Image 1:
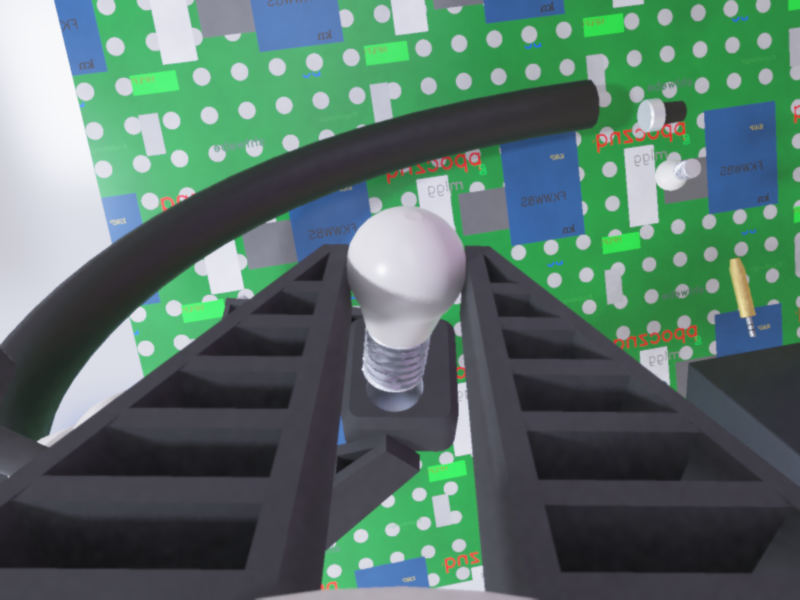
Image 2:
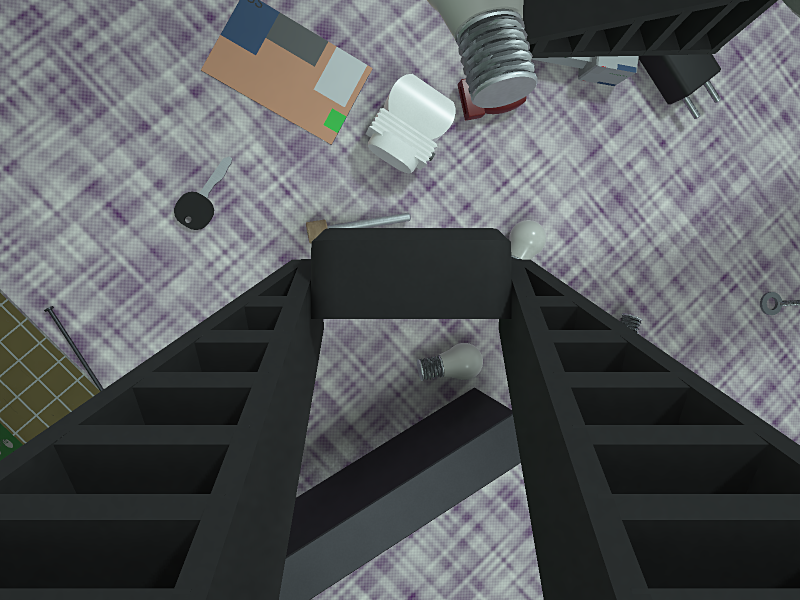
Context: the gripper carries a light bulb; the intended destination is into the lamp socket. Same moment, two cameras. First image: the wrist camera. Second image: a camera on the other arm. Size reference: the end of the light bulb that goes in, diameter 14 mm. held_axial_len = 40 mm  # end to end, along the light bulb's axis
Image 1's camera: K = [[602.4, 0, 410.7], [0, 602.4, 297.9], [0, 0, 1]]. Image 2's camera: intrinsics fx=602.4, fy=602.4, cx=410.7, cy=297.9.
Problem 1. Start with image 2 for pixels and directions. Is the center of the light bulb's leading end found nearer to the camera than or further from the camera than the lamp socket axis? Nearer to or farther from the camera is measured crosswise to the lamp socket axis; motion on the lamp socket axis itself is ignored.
further
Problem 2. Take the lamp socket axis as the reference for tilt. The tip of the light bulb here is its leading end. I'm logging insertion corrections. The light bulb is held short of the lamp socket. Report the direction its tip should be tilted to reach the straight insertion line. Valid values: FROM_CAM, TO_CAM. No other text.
FROM_CAM
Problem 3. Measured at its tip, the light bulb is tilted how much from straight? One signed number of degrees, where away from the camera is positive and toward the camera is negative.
-4°
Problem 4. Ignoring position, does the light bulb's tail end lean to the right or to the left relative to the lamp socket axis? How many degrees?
left, 13°
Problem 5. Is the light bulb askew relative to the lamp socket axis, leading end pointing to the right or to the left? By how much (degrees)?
right, 13°
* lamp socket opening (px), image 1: [394, 385]
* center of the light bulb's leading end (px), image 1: [393, 370]
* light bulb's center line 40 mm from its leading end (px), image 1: [412, 217]
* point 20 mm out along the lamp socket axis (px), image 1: [394, 345]
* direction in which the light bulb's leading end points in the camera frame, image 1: [-0.11, 0.77, 0.63]
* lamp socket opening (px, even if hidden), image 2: [443, 235]
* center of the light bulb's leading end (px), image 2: [504, 93]
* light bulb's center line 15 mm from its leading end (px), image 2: [487, 23]
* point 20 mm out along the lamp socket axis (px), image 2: [443, 135]
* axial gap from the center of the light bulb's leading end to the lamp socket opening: 28.5 mm
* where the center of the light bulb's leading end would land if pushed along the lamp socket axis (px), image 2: [505, 235]
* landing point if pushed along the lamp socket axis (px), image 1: [394, 427]
